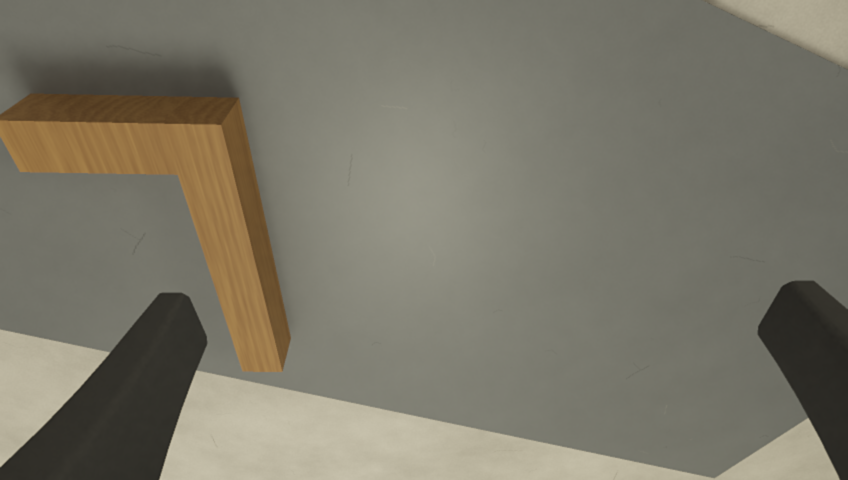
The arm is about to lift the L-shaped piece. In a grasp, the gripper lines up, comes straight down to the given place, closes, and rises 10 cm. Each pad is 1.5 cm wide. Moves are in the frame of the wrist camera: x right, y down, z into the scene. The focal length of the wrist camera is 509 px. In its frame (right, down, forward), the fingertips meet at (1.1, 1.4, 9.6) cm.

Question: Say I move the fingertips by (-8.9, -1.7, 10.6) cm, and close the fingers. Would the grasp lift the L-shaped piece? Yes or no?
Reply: Yes

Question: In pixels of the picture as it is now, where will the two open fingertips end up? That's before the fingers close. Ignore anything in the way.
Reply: (92, 234) and (363, 229)

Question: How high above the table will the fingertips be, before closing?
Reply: 1.6 cm

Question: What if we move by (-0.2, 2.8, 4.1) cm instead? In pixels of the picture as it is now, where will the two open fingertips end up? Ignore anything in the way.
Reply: (258, 400) and (659, 393)

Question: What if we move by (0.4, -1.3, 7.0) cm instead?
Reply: (304, 244) and (634, 238)

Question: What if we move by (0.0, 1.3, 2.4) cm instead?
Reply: (243, 357) and (700, 349)

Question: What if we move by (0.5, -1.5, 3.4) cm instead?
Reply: (275, 238) and (699, 230)

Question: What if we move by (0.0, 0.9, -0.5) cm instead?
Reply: (185, 374) and (790, 364)

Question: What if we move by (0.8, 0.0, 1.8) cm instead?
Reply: (270, 305) and (751, 296)

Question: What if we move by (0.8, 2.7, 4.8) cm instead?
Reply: (301, 388) and (681, 381)
